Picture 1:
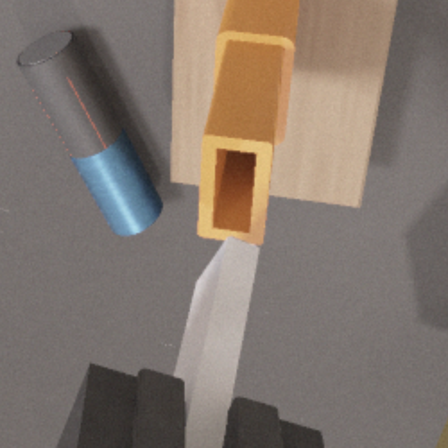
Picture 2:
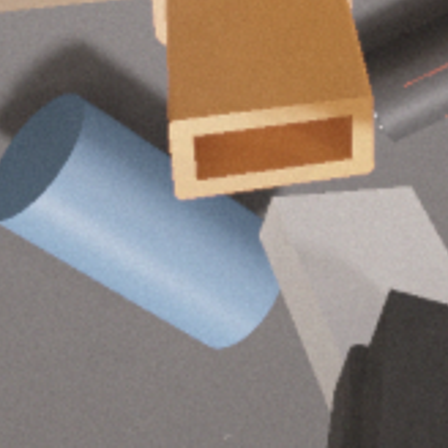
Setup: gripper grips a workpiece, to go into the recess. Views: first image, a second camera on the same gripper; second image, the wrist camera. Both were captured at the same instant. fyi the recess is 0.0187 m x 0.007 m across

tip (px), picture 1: (227, 261)
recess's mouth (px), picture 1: (233, 191)
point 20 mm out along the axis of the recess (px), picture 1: (218, 278)
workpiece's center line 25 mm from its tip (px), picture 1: (195, 411)
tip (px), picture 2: (334, 204)
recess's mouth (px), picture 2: (274, 147)
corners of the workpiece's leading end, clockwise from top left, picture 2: (275, 197), (399, 187), (389, 212), (265, 223)
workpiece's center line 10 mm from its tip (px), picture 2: (367, 274)
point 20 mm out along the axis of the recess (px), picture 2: (292, 280)
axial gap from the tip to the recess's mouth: 10.9 mm
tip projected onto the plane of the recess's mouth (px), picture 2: (321, 137)
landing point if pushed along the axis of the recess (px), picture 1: (235, 216)

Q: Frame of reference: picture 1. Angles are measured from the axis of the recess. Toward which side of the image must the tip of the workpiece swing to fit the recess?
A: Left

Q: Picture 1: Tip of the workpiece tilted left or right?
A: Right

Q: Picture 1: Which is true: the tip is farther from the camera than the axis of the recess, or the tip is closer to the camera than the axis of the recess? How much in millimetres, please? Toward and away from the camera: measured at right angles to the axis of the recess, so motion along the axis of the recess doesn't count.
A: farther, 5.6 mm

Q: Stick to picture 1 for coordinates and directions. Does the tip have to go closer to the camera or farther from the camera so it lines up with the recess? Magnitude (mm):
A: closer, 5.6 mm

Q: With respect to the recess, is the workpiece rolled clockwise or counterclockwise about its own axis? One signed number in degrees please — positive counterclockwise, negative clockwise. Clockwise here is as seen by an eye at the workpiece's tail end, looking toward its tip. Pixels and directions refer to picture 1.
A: -18

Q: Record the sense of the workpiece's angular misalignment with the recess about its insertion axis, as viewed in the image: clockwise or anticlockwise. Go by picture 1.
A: clockwise

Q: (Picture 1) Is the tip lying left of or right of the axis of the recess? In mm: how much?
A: right, 1.0 mm

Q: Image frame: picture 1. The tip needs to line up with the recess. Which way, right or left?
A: left

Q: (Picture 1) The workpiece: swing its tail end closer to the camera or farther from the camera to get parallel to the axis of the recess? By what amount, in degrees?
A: closer, 13 degrees

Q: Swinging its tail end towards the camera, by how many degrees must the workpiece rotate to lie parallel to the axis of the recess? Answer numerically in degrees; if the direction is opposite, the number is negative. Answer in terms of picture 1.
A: 13

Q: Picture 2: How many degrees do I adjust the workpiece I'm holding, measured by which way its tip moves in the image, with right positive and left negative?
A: 12°

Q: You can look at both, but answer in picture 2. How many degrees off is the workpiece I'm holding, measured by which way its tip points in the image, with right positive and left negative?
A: -12°

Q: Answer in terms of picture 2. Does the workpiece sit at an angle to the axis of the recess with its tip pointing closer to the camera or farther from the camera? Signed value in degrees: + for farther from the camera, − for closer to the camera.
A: -5

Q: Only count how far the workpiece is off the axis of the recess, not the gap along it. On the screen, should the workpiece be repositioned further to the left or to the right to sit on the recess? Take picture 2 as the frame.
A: It should be repositioned further to the left.

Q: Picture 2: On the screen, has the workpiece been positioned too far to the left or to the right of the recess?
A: It has been positioned too far to the right.
